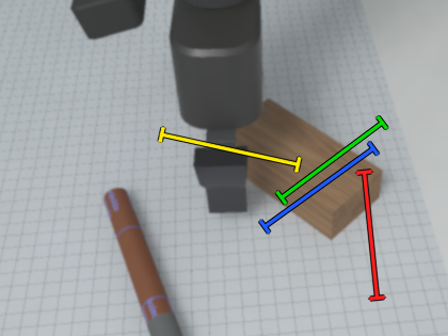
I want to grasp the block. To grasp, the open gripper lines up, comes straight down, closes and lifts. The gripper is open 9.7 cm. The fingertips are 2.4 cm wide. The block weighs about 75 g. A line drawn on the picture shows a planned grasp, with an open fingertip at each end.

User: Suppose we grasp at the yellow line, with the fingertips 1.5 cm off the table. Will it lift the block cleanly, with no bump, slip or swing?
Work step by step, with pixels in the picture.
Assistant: Open fingertips: (161, 134) and (297, 164)
Way in: a finger hits the block at (304, 140).
Answer: No
